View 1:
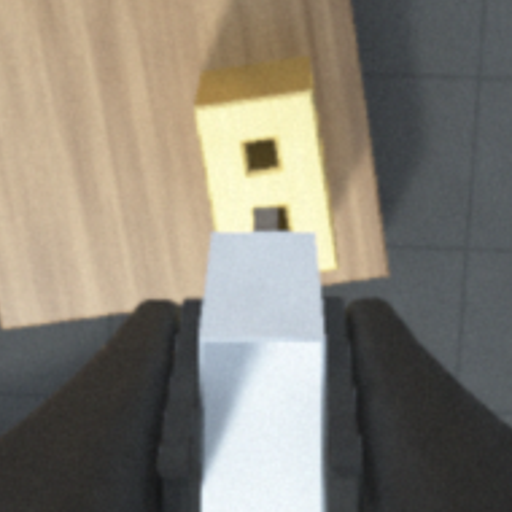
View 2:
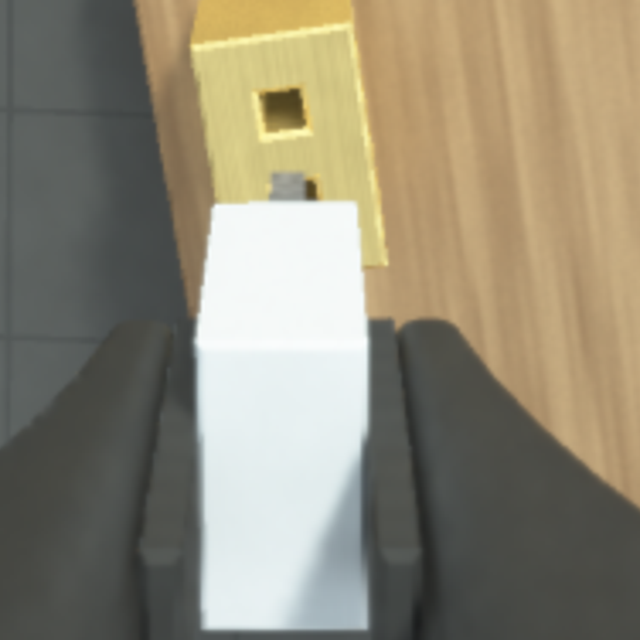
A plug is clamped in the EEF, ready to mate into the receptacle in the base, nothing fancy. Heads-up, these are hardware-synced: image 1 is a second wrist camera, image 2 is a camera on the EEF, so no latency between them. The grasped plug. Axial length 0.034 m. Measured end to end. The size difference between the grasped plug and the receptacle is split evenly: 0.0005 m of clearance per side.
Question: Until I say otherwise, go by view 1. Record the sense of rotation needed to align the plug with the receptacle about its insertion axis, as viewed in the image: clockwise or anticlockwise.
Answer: anticlockwise

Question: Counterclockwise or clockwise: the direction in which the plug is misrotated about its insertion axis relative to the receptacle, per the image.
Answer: clockwise
